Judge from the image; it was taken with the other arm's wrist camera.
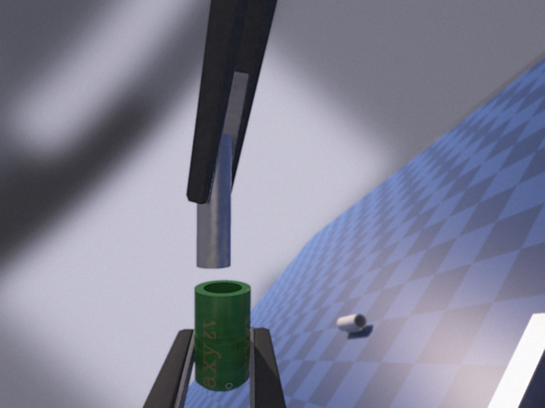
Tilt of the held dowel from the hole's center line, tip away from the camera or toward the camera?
Toward
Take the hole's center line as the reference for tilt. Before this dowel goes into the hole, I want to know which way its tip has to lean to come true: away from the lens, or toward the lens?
Away from the lens
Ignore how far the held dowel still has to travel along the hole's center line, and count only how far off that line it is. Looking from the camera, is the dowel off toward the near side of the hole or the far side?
Far side
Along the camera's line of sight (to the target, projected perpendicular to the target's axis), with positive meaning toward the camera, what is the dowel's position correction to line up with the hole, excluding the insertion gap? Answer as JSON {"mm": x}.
{"mm": 2}
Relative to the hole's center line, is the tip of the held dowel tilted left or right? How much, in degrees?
0 deg
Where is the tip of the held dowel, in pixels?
[213, 265]
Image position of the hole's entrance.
[222, 287]
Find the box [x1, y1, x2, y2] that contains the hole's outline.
[203, 282, 242, 293]
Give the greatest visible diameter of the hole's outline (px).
39 px
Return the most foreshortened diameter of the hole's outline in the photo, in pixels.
11 px
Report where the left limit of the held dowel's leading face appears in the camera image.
[196, 266]
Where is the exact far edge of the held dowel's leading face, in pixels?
[213, 263]
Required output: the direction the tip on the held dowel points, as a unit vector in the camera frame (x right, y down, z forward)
[-0.01, 1.00, 0.03]
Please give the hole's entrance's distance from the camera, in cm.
10.9 cm
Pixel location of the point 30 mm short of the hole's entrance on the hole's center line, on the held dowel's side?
[223, 170]
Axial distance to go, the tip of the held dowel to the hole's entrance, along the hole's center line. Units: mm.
5 mm
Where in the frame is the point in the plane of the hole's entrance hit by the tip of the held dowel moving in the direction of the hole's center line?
[213, 285]
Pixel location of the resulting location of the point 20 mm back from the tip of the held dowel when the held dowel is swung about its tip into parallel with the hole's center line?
[213, 189]
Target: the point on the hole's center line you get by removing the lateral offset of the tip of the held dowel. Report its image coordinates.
[223, 267]
